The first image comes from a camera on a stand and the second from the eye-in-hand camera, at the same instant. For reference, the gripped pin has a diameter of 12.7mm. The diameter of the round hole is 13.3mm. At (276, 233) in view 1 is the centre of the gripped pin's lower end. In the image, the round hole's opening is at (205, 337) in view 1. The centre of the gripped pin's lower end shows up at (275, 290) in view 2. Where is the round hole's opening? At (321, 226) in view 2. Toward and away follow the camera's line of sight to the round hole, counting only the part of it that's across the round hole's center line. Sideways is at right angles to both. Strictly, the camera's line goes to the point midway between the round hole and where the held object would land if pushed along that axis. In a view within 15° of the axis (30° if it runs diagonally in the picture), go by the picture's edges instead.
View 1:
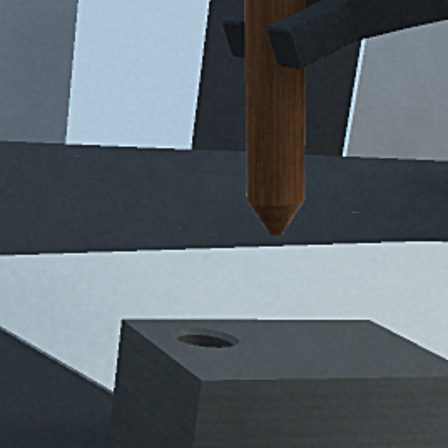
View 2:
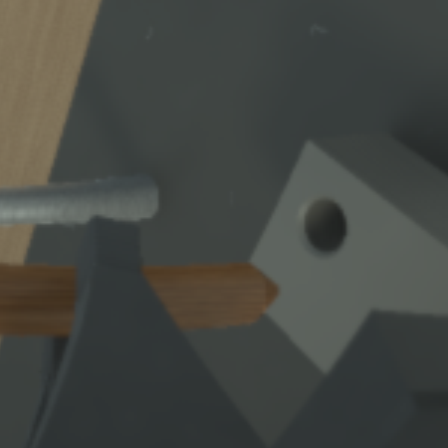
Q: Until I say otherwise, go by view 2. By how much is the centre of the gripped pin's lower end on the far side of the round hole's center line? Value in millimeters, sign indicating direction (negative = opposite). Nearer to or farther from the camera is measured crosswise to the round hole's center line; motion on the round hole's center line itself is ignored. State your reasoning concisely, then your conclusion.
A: View 2: tip at (275, 290), round hole at (321, 226)
View 1: tip at (276, 233), round hole at (205, 337)
Let g be the gap along the axis, d the offset away from view 2's camera, and s the offset downward in view 2
s ≈ 11.6 mm
In view 2 it looks 11.7 mm out along the axis: 0.64 g + 0.76 d - 0.04 s = 11.7
In view 1 it looks 24.9 mm out along the axis: 0.97 g - 0.25 d - 0.06 s = 24.9
Solving: g = 25.1 mm, d = -5.1 mm
=> -5.1
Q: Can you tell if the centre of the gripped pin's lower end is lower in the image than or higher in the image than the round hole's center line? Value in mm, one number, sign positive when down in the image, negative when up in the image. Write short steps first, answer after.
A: Tip at (275, 290), round hole at (321, 226)
Gap along the axis ≈ 25.2 mm
Pushed straight in, it lands at (349, 268)
Its miss has a component of 48.0 px down in the image
Scale that way ≈ 4.14 px/mm
Offset = 48.0 / 4.14 = 11.6 mm
=> 11.6
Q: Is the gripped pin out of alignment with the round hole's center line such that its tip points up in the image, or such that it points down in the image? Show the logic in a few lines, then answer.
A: Tip at (275, 290)
50 mm back along its center line: (46, 300)
If it were straight, that would be at (61, 338)
The difference has a component of 39.2 px up in the image
At about 5.76 px/mm, that's 39.2 / 5.76 = 6.8 mm
Its back end leans asin(6.8 / 50) = 8° that way, so its tip points down in the image
=> down
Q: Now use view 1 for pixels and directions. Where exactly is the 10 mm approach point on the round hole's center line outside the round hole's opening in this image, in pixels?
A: (210, 295)
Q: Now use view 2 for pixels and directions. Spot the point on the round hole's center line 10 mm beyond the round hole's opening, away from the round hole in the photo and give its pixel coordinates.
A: (294, 232)
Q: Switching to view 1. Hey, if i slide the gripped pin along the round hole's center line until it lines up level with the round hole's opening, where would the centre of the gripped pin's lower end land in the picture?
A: (259, 342)
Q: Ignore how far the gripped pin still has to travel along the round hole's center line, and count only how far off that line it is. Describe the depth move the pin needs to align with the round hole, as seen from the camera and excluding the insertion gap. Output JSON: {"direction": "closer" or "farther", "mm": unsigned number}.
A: {"direction": "closer", "mm": 2.4}
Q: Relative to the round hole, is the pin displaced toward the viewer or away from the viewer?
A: Away from the viewer
